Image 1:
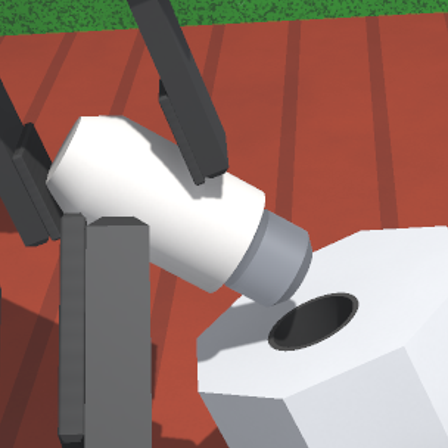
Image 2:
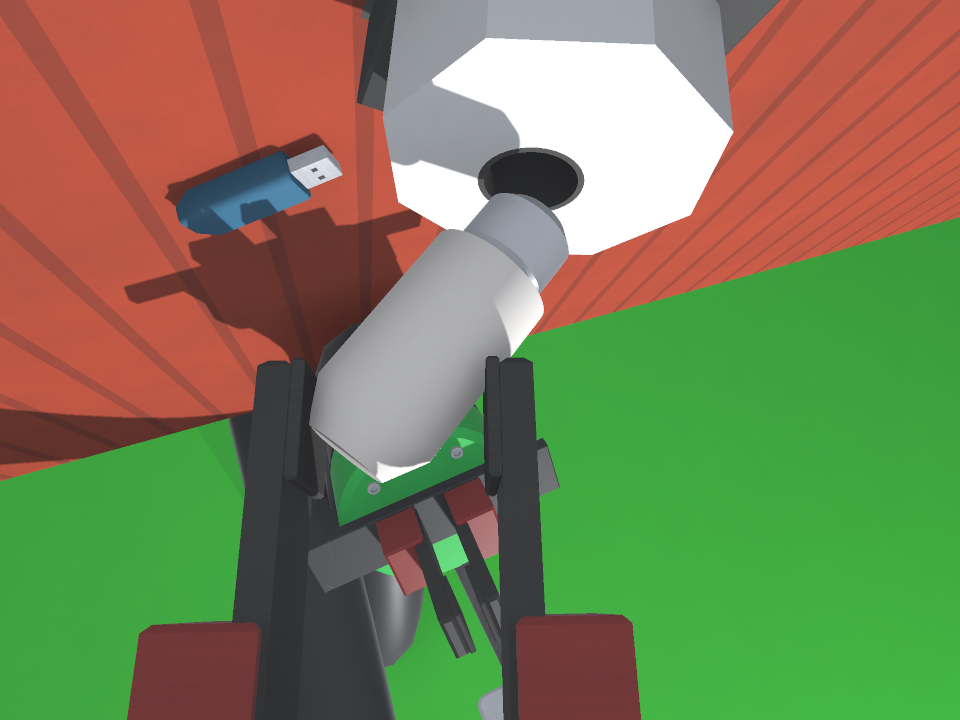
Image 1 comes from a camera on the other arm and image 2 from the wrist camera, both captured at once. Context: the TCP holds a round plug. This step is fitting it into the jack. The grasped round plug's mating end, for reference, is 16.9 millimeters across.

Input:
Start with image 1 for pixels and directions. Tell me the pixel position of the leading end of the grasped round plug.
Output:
(296, 274)
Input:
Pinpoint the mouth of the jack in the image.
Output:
(312, 321)
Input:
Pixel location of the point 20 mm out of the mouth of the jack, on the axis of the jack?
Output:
(269, 236)
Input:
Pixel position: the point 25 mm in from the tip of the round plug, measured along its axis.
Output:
(185, 215)
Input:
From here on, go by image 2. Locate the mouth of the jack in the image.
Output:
(530, 182)
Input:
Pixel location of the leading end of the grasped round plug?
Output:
(536, 220)
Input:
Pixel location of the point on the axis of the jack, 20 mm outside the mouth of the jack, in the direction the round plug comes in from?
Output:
(528, 278)
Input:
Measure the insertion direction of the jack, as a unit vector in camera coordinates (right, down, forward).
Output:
[0.05, -0.93, 0.37]
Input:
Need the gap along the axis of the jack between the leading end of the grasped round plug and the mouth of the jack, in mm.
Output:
9.6
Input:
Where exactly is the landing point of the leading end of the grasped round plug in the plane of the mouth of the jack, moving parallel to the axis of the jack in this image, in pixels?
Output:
(537, 175)
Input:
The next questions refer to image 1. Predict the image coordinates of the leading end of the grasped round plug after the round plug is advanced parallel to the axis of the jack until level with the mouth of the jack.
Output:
(316, 314)
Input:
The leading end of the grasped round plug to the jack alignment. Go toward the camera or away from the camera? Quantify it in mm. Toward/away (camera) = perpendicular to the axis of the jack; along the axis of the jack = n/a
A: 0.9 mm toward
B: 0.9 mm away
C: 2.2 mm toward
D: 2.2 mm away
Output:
C
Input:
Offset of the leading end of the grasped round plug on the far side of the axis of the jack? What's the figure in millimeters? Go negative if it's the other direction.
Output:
2.2
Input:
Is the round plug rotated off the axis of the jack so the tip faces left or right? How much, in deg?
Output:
33 degrees right
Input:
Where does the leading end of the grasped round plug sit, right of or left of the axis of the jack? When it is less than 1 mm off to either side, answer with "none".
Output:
Right
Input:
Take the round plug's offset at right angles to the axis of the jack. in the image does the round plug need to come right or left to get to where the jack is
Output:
left
